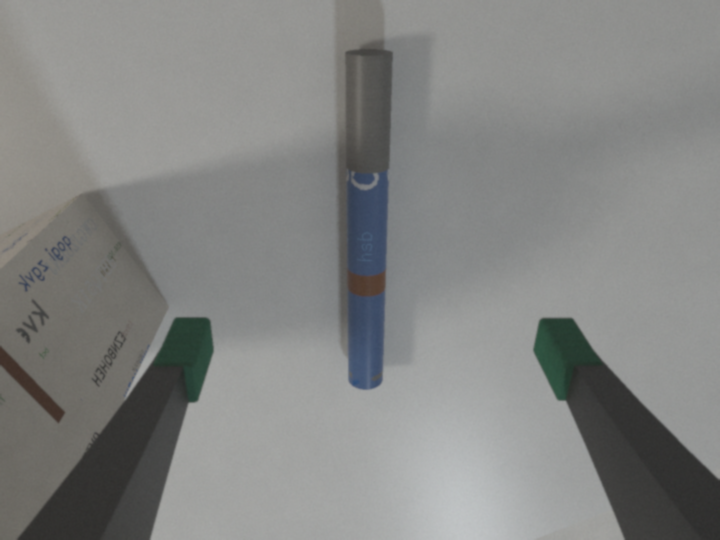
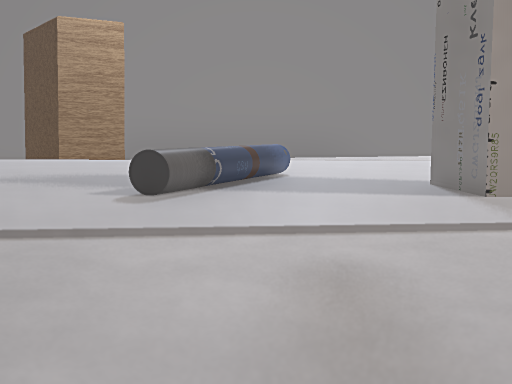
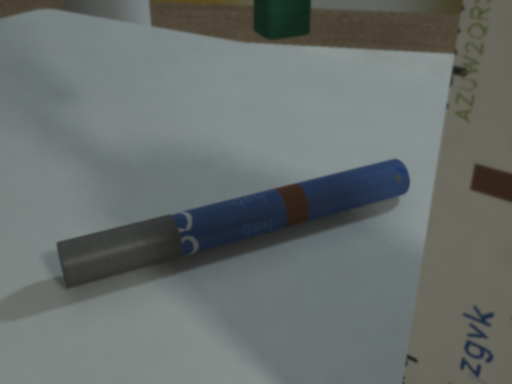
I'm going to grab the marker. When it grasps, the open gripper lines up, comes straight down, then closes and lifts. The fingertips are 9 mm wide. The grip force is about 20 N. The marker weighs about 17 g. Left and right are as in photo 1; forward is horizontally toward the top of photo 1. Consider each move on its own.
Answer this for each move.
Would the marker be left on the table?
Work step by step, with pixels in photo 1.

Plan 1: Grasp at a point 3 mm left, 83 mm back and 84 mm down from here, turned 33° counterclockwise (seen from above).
Open fingertips: (280, 417) and (436, 336)
Their height above the table: 7 mm
Way in: clear.
The fingers overlap it by 9 mm from their tips.
They meet a corner or a slope.
That's too steep for friction to hold.
Answer: Yes

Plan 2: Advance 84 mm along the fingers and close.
Open fingertips: (254, 208) and (470, 210)
Their height above the table: 7 mm
Way in: clear.
The fingers overlap it by 9 mm from their tips.
Width at the pads: 15 mm
Once gripped, the pads press on it head-on.
Weight: about 17 g
Center of mass: (367, 238), 12 mm horizontally from the middle of where it's gripped
The pads can hold that.
Answer: No

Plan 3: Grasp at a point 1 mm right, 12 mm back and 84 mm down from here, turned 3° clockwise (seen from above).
Open fingertips: (259, 232) and (469, 242)
Their height above the table: 7 mm
Way in: clear.
The fingers overlap it by 9 mm from their tips.
Width at the pads: 16 mm
Once gripped, the pads press on it head-on.
Weight: about 17 g
Center of mass: (367, 238), 0 mm horizontally from the middle of where it's gripped
The pads can hold that.
Answer: No
